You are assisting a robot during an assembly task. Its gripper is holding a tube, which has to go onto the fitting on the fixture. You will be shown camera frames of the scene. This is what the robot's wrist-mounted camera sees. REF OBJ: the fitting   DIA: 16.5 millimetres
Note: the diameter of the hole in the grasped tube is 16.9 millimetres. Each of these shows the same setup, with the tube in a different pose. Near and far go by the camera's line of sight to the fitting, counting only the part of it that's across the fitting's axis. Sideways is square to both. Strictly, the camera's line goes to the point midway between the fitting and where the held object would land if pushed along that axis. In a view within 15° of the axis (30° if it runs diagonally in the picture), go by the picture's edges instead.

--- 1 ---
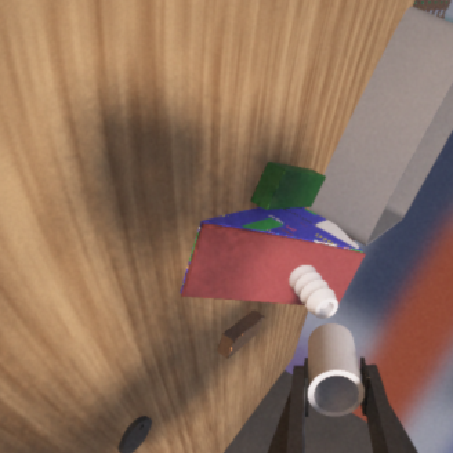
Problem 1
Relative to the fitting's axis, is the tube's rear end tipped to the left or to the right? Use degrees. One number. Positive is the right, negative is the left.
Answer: -12
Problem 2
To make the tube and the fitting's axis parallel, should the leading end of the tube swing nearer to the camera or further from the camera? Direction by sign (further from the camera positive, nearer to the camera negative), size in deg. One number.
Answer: -29
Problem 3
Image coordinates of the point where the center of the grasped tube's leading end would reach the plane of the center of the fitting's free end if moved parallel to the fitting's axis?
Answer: (308,312)

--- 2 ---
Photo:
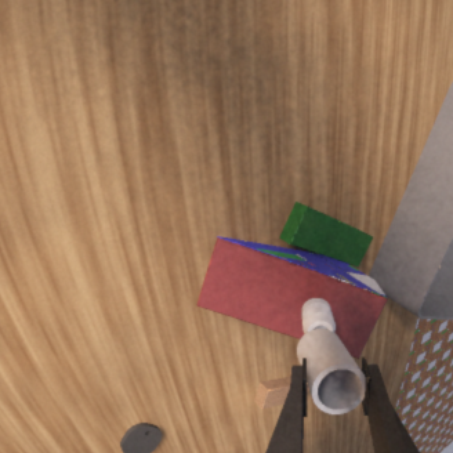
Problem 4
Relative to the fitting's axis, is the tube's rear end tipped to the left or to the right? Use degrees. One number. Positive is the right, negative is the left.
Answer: 7
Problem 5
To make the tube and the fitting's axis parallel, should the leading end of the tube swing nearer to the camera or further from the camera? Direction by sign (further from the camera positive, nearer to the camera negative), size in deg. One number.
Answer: -3
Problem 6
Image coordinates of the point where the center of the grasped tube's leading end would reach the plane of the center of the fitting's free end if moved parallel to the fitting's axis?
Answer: (317,337)

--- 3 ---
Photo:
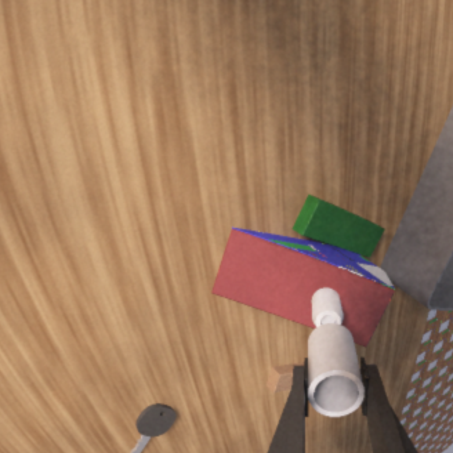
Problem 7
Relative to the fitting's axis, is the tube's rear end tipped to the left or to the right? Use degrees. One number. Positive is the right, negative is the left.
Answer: 0
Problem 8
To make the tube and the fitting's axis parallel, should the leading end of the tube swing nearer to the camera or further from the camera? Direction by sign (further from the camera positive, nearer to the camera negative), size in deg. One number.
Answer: 0
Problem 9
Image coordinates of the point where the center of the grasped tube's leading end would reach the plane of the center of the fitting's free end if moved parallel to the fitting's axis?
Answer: (328,322)

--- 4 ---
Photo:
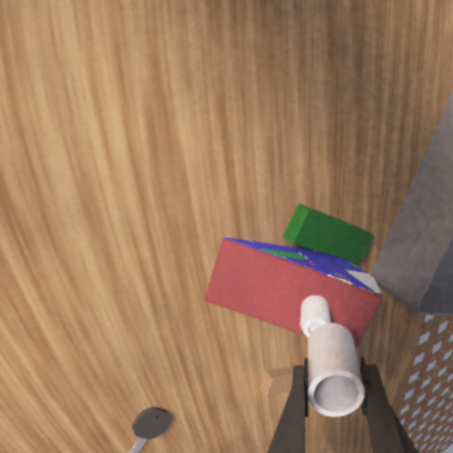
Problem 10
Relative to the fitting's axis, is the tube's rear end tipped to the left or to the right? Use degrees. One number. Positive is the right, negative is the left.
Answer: 0
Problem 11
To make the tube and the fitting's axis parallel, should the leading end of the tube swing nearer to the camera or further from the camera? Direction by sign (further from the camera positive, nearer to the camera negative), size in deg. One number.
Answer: 0
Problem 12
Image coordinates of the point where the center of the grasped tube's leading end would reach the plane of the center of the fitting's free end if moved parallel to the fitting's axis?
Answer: (327,318)

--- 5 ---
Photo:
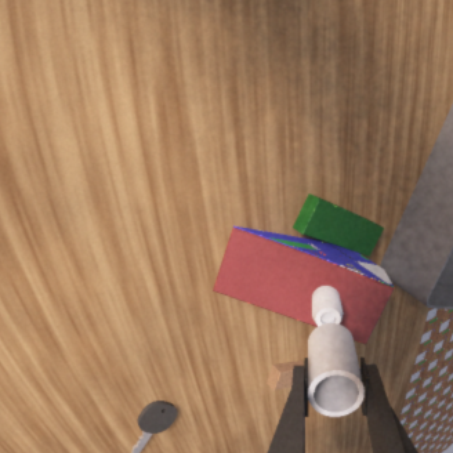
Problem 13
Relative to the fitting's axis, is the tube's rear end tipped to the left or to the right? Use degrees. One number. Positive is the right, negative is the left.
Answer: 0
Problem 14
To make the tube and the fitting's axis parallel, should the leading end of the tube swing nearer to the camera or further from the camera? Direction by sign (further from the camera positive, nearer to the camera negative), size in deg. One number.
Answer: 0
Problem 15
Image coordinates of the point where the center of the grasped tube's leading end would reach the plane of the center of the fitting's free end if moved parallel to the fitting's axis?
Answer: (328,319)

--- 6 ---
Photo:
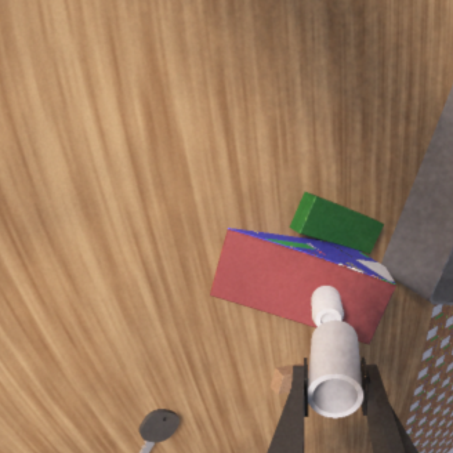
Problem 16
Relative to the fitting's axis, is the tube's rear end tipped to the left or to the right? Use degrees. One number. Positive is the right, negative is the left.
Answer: -4
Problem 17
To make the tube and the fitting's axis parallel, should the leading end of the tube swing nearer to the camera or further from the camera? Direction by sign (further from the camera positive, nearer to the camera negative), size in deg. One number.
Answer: 4
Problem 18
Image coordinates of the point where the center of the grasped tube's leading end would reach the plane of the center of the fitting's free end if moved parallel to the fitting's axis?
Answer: (332,321)

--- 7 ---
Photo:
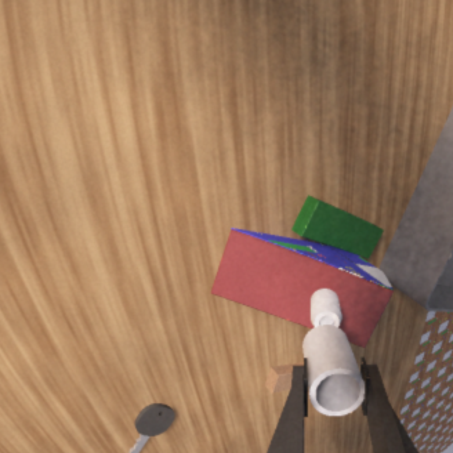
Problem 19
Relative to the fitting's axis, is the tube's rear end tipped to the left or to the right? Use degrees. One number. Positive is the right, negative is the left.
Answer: 4
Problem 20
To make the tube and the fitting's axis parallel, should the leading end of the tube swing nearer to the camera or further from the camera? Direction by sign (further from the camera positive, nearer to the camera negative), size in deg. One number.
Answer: -2
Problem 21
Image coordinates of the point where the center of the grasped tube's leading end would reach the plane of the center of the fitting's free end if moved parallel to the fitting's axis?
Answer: (323,323)

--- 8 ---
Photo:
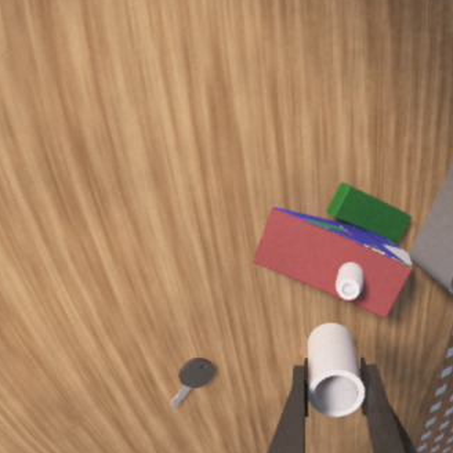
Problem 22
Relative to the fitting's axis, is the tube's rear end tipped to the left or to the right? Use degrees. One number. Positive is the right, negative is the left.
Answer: 8
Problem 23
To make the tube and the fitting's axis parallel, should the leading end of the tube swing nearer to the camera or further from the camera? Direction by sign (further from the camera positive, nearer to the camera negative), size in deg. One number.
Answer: -2
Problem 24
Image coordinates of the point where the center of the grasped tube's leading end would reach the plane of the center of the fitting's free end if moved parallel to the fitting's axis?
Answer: (340,294)
